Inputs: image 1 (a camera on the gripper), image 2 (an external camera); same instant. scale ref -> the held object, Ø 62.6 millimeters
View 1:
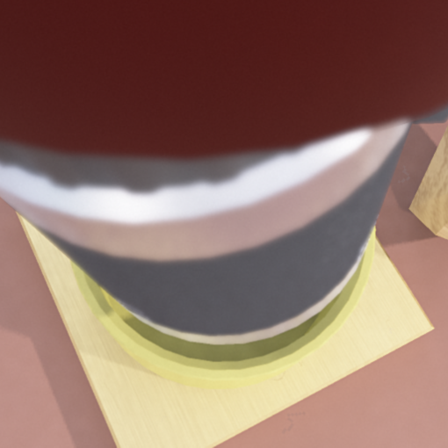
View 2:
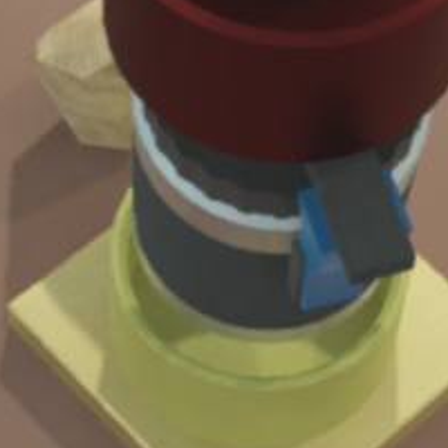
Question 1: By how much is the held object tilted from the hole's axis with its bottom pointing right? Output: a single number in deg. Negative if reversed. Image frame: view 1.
8
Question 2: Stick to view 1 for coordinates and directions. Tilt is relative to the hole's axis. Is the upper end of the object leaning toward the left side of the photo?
Yes
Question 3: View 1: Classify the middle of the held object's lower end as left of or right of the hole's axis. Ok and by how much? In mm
right, 0.2 mm
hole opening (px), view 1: (220, 220)
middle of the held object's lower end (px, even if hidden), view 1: (223, 200)
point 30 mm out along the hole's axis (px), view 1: (225, 173)
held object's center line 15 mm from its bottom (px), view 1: (216, 172)
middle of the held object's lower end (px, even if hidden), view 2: (263, 221)
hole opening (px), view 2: (260, 252)
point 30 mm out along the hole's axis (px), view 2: (267, 190)
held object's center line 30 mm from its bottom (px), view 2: (270, 172)
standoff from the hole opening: 14.8 mm
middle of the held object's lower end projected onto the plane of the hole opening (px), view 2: (260, 252)
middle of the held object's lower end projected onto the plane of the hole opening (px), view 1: (220, 220)
